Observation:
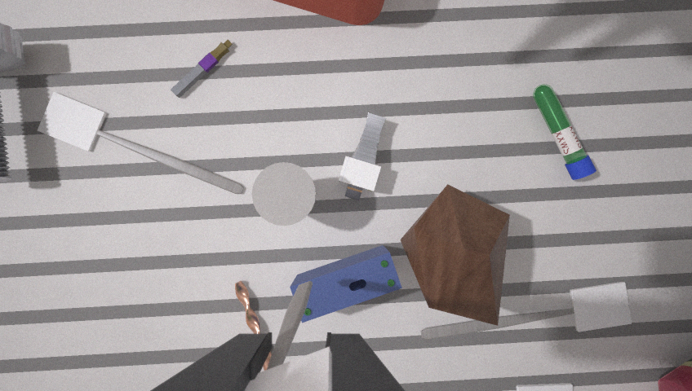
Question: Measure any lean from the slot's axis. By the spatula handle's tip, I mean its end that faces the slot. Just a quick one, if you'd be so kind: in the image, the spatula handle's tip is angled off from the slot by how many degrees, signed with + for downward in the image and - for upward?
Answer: +2°

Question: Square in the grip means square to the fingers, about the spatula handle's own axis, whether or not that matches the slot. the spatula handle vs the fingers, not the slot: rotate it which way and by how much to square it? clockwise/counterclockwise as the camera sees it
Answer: clockwise, 19°

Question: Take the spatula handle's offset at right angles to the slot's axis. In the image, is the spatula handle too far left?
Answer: Yes

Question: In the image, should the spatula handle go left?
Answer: No

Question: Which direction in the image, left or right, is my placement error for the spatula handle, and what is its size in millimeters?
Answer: Left, 30 mm

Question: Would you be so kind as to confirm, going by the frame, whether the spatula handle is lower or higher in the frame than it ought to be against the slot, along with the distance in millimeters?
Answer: Higher, 6 mm

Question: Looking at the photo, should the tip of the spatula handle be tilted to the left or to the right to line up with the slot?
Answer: To the right.

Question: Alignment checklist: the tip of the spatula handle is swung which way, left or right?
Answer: left

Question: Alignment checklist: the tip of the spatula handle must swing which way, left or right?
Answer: right
